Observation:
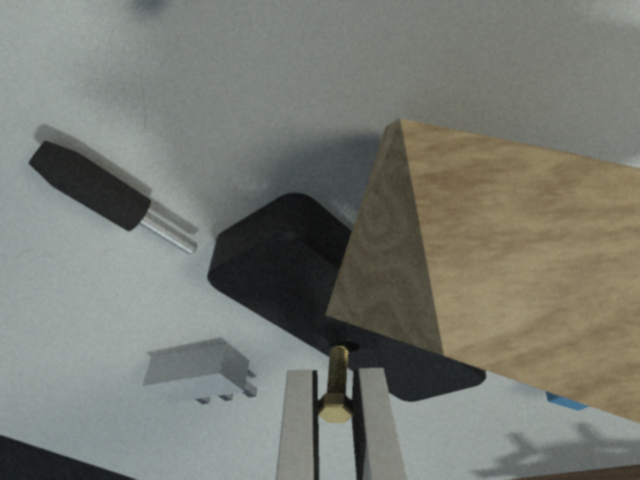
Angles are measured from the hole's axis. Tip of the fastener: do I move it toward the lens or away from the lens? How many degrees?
Toward the lens, 10°

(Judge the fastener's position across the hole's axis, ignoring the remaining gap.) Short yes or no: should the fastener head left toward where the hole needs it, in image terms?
No

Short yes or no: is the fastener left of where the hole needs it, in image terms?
Yes

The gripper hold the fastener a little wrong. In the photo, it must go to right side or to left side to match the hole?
Right side
